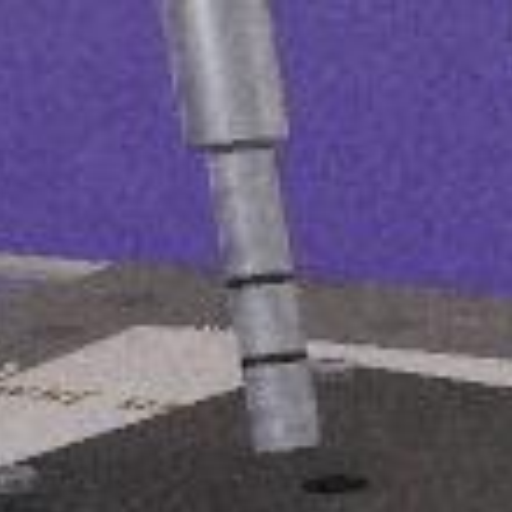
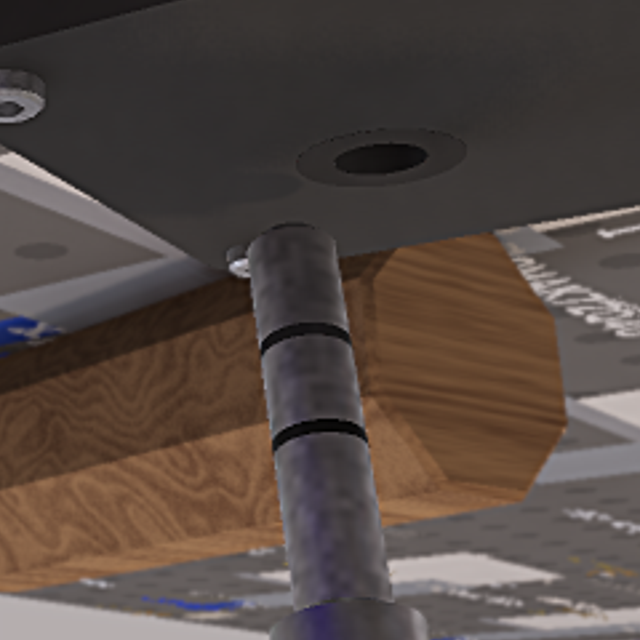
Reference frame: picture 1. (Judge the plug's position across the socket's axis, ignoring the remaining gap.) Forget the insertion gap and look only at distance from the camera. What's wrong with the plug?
Too close to the camera.

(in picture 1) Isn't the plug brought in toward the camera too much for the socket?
Yes

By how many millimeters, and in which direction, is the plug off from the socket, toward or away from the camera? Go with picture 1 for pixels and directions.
6.5 mm toward the camera

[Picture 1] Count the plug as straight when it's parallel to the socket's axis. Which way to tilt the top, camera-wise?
Toward the camera.

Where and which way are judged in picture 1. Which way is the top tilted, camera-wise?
Away from the camera.

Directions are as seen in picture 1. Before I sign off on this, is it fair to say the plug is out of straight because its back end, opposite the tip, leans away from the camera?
Yes

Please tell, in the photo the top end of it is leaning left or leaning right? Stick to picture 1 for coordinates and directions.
left

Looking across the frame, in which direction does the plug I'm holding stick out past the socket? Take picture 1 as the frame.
To the left.
